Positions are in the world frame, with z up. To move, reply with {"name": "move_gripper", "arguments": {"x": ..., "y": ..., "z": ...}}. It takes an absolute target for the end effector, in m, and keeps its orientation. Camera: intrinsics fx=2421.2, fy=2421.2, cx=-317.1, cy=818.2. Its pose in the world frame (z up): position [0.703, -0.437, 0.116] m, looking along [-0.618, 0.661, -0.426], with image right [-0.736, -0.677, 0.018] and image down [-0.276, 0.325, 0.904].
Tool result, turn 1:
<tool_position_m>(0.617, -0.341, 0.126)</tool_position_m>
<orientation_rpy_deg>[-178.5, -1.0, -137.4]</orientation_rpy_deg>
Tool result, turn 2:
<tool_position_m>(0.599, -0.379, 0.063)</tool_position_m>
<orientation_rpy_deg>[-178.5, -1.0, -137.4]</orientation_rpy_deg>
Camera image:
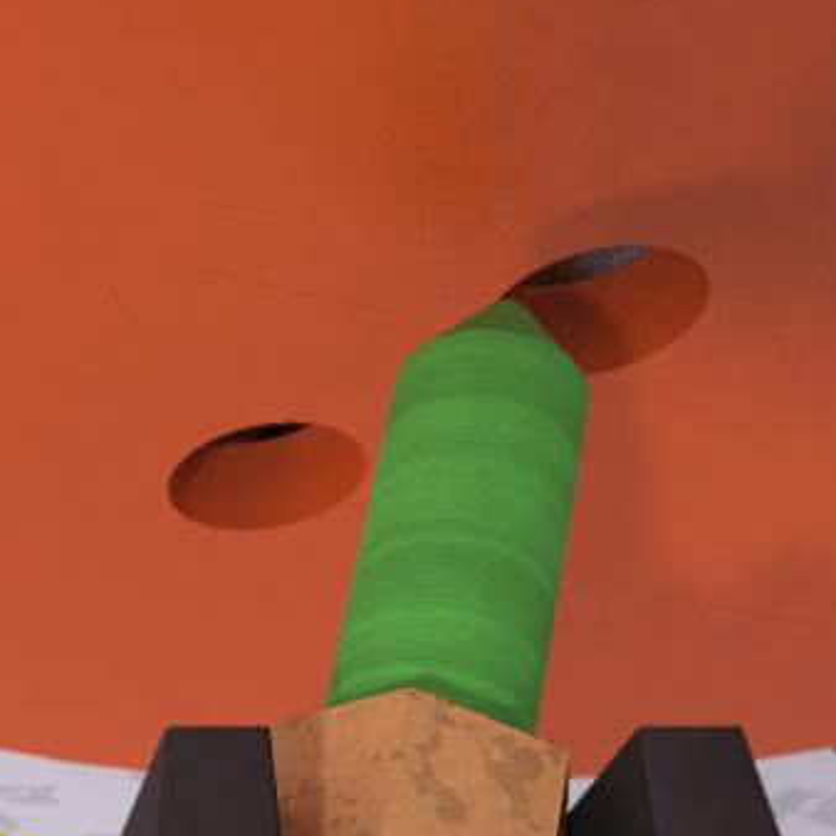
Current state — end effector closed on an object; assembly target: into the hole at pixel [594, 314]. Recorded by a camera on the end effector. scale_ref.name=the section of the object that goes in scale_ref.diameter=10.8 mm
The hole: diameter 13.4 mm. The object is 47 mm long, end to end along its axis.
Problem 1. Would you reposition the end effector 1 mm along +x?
{"name": "move_gripper", "arguments": {"x": 0.600, "y": -0.379, "z": 0.063}}
